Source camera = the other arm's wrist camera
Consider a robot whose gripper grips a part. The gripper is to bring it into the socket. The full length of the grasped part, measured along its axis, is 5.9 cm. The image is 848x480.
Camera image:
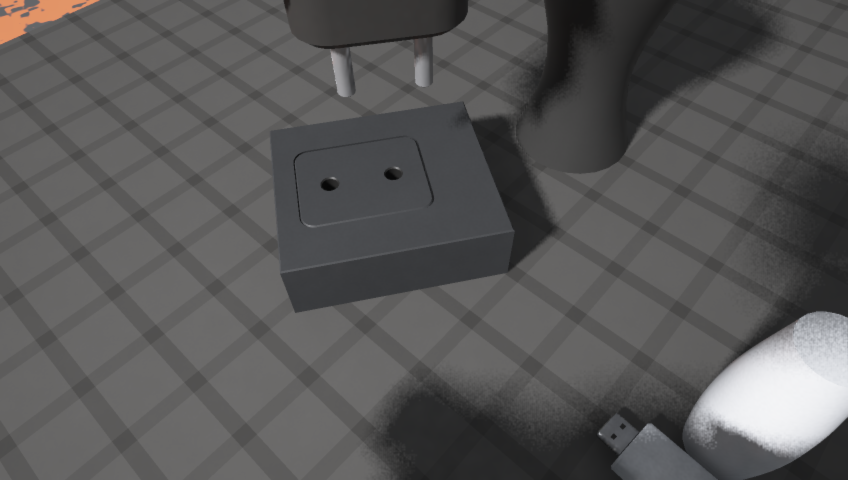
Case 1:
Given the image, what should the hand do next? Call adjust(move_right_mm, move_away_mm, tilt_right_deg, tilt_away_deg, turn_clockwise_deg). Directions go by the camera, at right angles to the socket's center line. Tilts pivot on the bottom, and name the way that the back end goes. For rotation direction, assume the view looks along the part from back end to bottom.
adjust(-9.2, 4.2, 0, 0, -2)
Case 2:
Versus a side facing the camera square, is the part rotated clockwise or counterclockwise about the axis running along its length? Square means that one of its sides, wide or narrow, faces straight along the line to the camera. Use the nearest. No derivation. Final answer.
Counterclockwise
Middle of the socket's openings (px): [361, 178]
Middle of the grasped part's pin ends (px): [385, 87]
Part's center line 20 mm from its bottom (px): [378, 11]
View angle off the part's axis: 52.6°
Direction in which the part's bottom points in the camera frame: [0.02, 0.60, 0.80]
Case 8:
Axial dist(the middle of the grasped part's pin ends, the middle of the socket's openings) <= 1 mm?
No
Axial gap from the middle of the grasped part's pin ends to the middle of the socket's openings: 35 mm
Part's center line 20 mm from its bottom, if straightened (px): [379, 11]
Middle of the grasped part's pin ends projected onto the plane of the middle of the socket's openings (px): [394, 185]
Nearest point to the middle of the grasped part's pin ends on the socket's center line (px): [347, 80]
